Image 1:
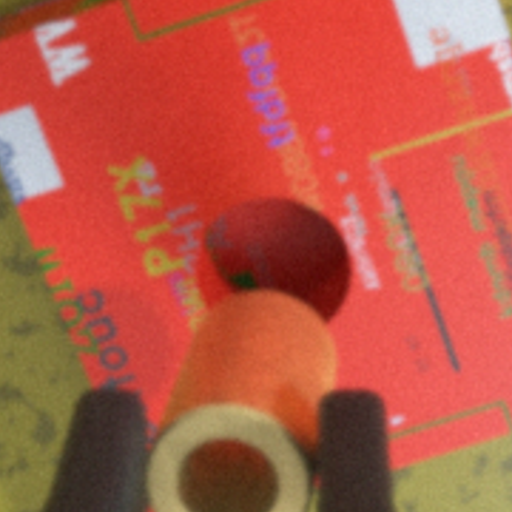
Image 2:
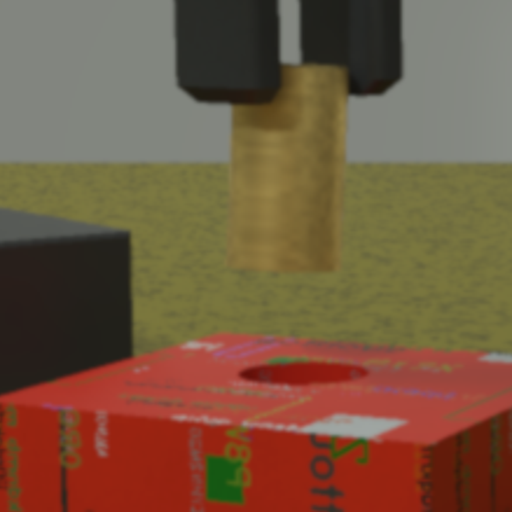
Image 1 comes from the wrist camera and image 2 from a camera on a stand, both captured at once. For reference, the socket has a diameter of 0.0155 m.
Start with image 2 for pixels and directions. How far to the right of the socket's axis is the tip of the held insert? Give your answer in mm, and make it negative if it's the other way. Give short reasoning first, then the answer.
Tip at [283, 267], socket at [303, 373]
Gap along the axis ≈ 12.1 mm
Pushed straight in, it lands at [285, 368]
Its miss has a component of 18.7 px to the left
Scale that way ≈ 8.5 px/mm
Offset = 18.7 / 8.5 = 2.2 mm
So: -2.2
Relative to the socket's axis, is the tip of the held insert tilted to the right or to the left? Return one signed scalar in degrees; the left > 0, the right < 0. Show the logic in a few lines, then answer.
Tip at [283, 267]
20 mm back along its center line: [290, 97]
If it were straight, that would be at [281, 98]
The difference has a component of 8.9 px to the right
At about 8.53 px/mm, that's 8.9 / 8.53 = 1.0 mm
Its rear end leans asin(1.0 / 20) = 3° that way, so its tip points to the left
So: 3
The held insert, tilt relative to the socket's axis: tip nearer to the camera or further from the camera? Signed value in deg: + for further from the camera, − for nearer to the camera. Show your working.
If it were straight, the held insert would be seen about 82° from end-on
It's seen about 85° from end-on
Its rear end leans 85 - 82 = 3° further from the camera, so its tip points nearer to the camera
So: -3
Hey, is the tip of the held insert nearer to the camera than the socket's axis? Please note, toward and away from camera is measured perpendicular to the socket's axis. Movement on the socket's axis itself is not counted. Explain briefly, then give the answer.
Image 2: tip at [283, 267], socket at [303, 373]
Image 1: tip at [262, 359], socket at [273, 271]
Let g be the gap along the axis, d the offset away from image 2's camera, and s the offset to the right in image 2
s ≈ -2.2 mm
In image 2 it looks 12.5 mm out along the axis: 0.98 g + 0.18 d = 12.5
In image 1 it looks 8.1 mm out along the axis: 0.37 g + 0.76 d - 0.54 s = 8.1
Solving: g = 12.2 mm, d = 3.2 mm
So: No
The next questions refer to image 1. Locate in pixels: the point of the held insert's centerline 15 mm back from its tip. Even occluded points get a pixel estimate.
[242, 433]
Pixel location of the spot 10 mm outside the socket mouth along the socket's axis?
[268, 311]
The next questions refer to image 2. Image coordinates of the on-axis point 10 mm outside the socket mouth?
[302, 288]
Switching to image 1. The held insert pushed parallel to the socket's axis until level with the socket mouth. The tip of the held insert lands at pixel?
[268, 308]
